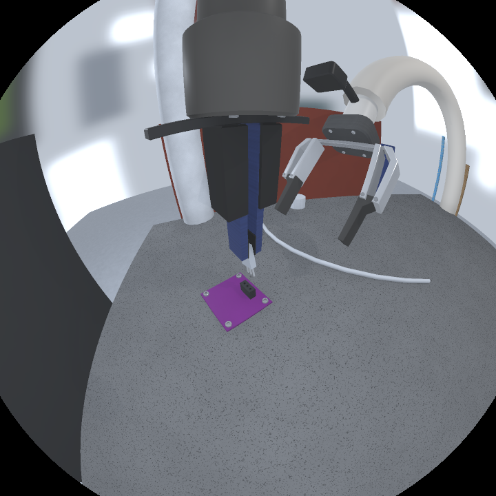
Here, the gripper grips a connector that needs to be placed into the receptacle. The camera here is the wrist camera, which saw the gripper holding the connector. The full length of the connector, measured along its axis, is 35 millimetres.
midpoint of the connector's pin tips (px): (251, 273)
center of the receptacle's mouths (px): (247, 285)
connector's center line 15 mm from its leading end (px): (248, 261)
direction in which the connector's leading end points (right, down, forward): [0.20, 0.87, 0.45]
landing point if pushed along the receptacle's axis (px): (252, 281)
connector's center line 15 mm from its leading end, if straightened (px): (249, 262)

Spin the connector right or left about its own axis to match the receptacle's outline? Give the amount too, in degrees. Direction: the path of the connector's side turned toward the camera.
Unclear from this view: somewhere between 20.0 degrees left and 7.0 degrees right. A closer look or another angle would help.

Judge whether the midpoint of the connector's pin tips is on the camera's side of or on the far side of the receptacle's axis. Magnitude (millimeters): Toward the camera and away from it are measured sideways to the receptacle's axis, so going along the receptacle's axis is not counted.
far side, 4.9 mm

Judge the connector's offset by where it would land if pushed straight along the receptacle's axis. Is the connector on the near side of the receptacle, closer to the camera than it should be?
No

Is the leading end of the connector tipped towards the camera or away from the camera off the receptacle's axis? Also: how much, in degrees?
towards, 8.9 degrees

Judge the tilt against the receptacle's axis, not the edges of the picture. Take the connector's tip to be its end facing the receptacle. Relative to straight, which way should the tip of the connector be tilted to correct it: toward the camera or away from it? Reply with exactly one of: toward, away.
away

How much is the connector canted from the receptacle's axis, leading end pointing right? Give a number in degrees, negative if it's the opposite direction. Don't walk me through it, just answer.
+4.8
